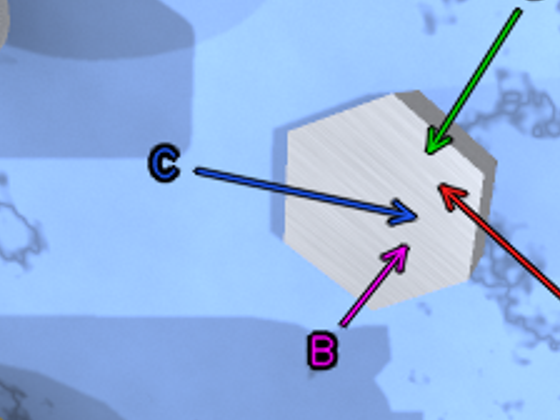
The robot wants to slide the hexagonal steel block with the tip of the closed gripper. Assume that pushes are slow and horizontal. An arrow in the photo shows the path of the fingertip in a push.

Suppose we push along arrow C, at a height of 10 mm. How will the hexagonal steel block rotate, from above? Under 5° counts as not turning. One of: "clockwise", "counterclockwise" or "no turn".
counterclockwise
